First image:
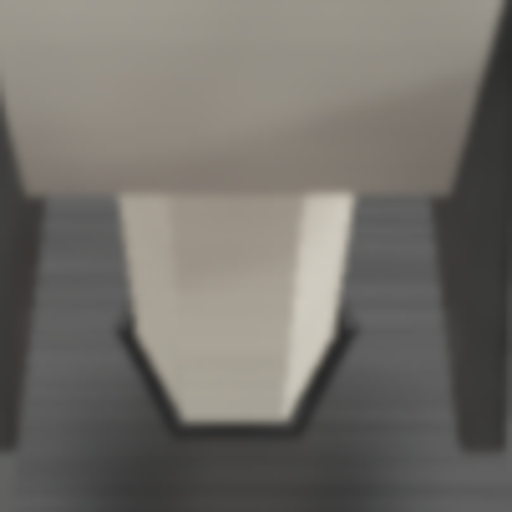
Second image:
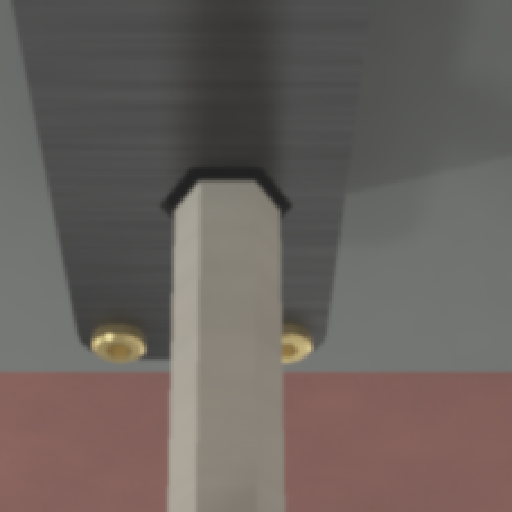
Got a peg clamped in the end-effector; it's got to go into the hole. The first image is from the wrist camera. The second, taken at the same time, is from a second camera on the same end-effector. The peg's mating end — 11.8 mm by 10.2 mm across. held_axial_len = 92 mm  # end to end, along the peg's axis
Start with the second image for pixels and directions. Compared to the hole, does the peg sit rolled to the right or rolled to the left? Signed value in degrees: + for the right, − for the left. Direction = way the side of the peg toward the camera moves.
0
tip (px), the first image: (234, 334)
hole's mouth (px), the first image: (236, 327)
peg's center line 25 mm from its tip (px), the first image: (235, 234)
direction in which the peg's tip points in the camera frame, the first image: [0.00, 0.47, 0.88]
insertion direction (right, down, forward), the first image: [0.00, 0.47, 0.88]
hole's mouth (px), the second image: (226, 205)
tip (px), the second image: (227, 211)
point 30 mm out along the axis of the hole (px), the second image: (226, 440)
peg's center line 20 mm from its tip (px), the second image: (226, 364)
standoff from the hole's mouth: 1.3 mm
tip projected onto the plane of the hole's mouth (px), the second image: (227, 201)
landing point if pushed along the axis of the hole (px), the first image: (234, 339)
